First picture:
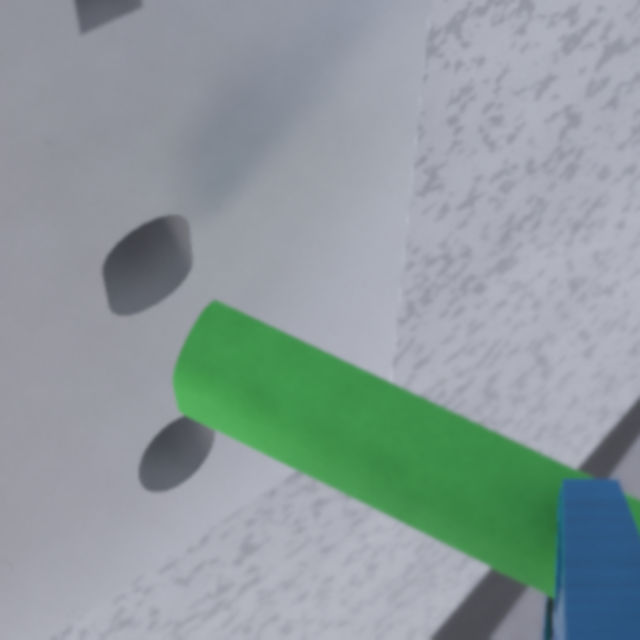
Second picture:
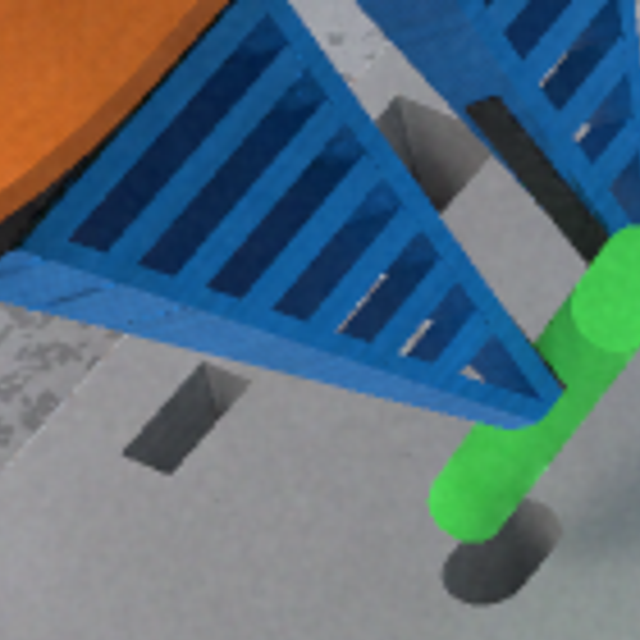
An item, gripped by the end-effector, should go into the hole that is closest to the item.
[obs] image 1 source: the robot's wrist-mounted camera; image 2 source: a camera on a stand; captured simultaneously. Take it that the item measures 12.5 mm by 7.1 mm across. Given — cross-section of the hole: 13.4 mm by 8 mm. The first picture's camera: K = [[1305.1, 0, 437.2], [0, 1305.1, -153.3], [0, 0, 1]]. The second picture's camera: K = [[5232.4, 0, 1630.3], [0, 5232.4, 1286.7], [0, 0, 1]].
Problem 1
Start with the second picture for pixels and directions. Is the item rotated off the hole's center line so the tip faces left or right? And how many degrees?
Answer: 21 degrees left
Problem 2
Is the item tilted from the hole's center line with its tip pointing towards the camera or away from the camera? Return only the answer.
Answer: Away
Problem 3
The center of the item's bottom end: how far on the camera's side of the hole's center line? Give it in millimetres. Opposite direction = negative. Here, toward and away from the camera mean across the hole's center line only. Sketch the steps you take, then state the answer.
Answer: The second picture: tip at (482, 483), hole at (501, 551)
The first picture: tip at (198, 356), hole at (149, 266)
Let g be the gap along the axis, d the offset away from the second picture's camera, and s the offset to the right in the second picture
s ≈ -0.3 mm
In the second picture it looks 6.3 mm out along the axis: 0.67 g + 0.75 d = 6.3
In the first picture it looks 8.2 mm out along the axis: 0.88 g - 0.4 d - 0.25 s = 8.2
Solving: g = 9.3 mm, d = 0.1 mm
Answer: -0.1
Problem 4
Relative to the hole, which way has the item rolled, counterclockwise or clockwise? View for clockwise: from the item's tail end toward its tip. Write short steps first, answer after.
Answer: Across its tip, its midline runs from (449, 459) to (515, 506)
Matched to the hole, that would run from (450, 458) to (513, 508)
So it's rolled about 4° counterclockwise
Answer: Counterclockwise
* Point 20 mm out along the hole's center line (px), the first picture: (270, 466)
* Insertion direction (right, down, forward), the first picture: [-0.59, -0.58, 0.57]
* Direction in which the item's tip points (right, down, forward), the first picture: [-0.91, -0.34, 0.22]
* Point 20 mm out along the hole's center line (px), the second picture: (466, 403)
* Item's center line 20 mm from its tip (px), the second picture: (546, 398)
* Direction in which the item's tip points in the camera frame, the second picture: [-0.47, 0.24, 0.85]
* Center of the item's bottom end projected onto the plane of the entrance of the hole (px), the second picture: (498, 550)
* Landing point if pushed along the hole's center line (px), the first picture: (145, 268)
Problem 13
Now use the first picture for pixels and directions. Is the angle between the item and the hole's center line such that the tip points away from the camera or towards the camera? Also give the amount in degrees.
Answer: 8 degrees towards
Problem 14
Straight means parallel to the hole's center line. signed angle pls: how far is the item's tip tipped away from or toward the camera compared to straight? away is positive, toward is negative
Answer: -8°
